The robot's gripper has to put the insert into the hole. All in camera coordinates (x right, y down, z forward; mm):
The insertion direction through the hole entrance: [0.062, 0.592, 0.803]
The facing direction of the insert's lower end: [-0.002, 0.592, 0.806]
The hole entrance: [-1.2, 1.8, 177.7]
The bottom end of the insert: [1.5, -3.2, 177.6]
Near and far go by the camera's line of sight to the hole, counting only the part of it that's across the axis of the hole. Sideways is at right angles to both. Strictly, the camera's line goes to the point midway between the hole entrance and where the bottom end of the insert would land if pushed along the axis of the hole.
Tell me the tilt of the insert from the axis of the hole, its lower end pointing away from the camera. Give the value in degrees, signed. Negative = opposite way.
0

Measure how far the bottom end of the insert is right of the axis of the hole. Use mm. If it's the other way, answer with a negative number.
3.2

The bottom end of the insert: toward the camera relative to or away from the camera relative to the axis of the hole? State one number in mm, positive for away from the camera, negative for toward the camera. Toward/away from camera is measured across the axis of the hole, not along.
3.8

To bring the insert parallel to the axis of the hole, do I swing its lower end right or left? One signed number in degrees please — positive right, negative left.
4
